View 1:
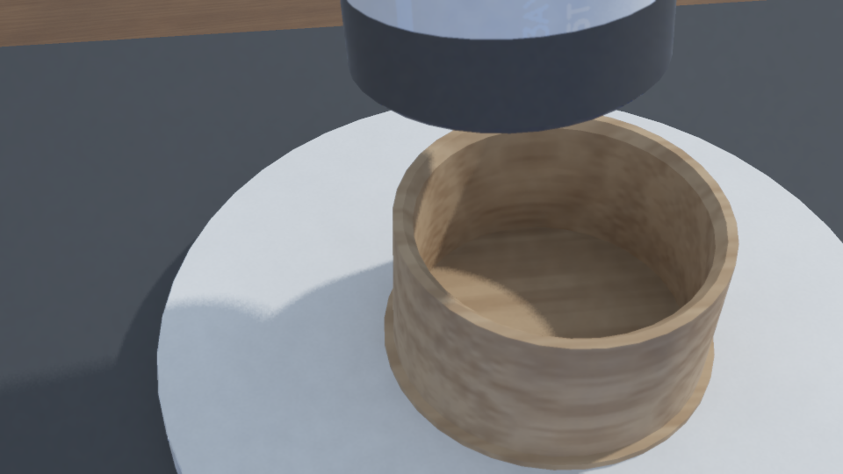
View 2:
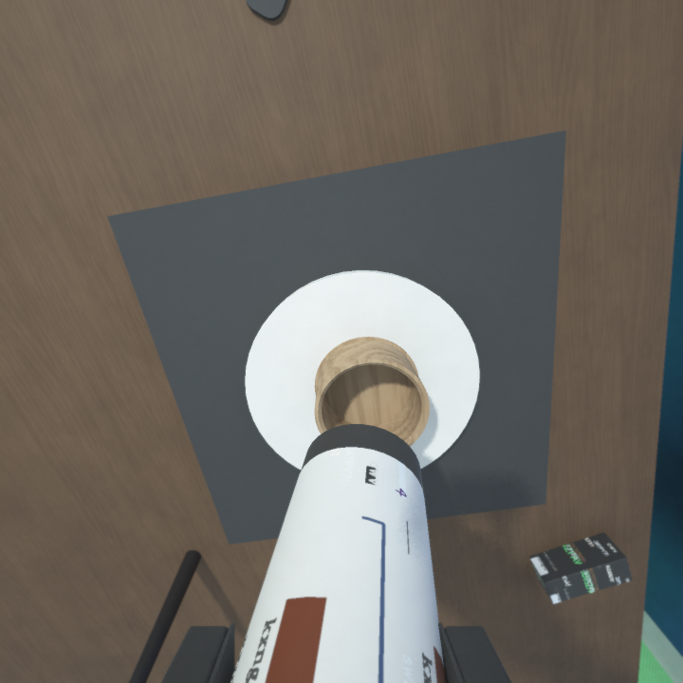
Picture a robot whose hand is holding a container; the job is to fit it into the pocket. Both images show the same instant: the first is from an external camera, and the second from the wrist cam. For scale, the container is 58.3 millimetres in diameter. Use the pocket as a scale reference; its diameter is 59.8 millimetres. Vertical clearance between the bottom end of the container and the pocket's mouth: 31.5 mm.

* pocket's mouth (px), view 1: (564, 215)
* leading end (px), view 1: (508, 57)
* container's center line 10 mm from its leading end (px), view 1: (506, 6)
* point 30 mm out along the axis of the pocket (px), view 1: (581, 93)
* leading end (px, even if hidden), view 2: (361, 468)
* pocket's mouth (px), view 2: (371, 412)
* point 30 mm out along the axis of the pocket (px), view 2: (378, 444)
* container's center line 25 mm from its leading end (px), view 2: (357, 511)
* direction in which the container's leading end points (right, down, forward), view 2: [0.15, -0.40, 0.90]
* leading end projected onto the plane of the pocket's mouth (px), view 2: (357, 431)
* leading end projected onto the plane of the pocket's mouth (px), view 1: (497, 186)

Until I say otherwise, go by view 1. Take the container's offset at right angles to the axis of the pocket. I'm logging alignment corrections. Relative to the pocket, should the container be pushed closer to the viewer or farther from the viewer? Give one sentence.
It should be pushed closer to the viewer.

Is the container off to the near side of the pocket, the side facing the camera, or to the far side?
far

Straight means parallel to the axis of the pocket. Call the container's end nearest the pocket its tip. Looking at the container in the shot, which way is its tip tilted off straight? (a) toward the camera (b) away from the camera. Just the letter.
a

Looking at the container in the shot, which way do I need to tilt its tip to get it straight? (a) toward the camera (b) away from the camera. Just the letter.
b

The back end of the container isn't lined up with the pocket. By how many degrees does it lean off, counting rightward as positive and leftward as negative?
-6°

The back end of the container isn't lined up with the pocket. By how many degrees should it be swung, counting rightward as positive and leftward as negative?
+6°

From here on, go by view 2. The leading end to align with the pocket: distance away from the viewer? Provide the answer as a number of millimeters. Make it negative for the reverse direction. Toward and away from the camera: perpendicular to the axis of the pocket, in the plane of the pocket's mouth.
-11.7

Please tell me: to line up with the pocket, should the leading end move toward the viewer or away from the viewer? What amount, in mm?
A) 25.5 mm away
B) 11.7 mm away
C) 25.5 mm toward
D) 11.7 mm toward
D
